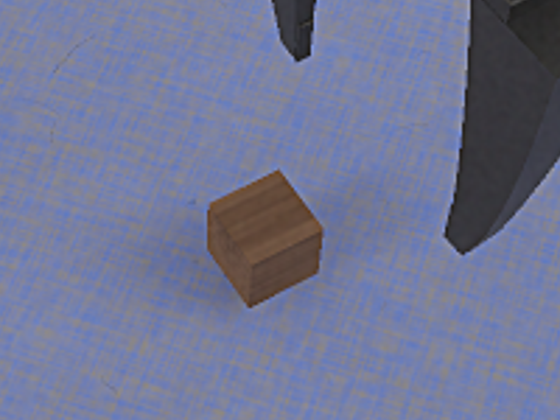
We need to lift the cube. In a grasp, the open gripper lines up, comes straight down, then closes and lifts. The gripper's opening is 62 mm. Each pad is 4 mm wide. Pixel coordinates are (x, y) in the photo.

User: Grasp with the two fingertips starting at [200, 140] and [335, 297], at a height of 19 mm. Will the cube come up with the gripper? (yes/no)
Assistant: yes
